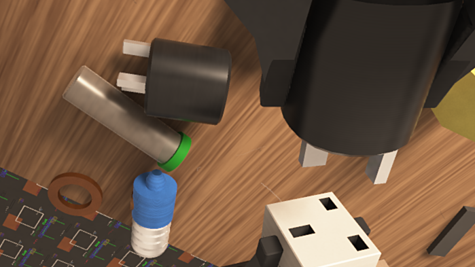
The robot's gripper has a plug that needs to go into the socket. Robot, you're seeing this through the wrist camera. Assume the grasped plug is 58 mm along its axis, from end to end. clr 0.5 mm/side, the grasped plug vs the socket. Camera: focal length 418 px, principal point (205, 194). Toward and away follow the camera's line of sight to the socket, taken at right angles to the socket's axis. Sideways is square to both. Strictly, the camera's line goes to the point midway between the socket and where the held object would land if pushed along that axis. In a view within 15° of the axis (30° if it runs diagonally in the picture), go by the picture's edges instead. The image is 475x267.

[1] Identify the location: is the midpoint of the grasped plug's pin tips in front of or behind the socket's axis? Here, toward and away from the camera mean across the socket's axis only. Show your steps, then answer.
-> Tip at (332, 161), socket at (319, 227)
Gap along the axis ≈ 28.9 mm
Pushed straight in, it lands at (317, 222)
Its miss has a component of 3.4 px away from the viewer
Scale that way ≈ 1.79 px/mm
Offset = 3.4 / 1.79 = 1.9 mm
Answer: Behind

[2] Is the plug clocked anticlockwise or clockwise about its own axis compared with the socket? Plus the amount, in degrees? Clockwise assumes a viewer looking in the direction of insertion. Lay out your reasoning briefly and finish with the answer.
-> Across its tip, its midline runs from (300, 165) to (364, 158)
Matched to the socket, that would run from (301, 167) to (362, 156)
So it's rolled about 6° clockwise
Answer: 6° clockwise

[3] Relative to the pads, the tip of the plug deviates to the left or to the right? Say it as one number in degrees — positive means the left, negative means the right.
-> 0

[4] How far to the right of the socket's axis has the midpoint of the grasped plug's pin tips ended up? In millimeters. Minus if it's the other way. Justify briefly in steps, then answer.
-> Tip at (332, 161), socket at (319, 227)
Gap along the axis ≈ 28.9 mm
Pushed straight in, it lands at (317, 222)
Its miss has a component of 3.4 px to the left
Scale that way ≈ 2.74 px/mm
Offset = 3.4 / 2.74 = 1.2 mm
Answer: -1.2
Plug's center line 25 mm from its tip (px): (349, 93)
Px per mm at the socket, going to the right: 2.8
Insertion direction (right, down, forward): [0.00, 0.76, 0.65]
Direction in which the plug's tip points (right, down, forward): [0.00, 0.76, 0.65]
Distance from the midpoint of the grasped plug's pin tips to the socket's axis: 2.3 mm
